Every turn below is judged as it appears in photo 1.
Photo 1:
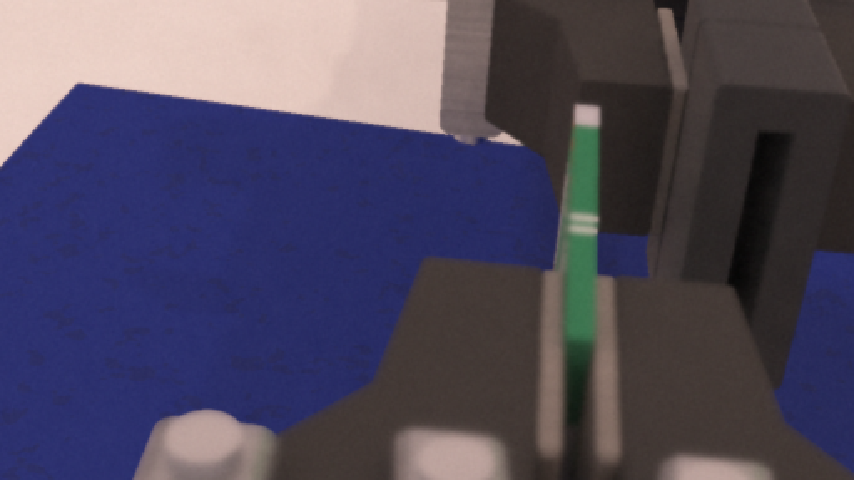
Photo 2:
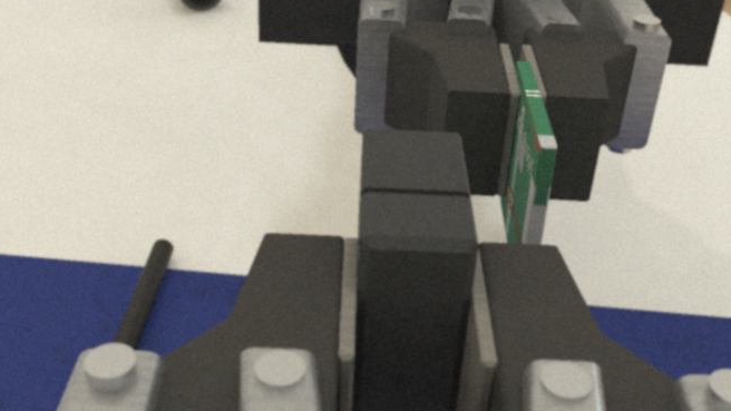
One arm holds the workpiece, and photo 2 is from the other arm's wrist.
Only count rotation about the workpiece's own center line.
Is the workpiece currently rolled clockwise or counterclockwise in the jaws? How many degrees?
0°
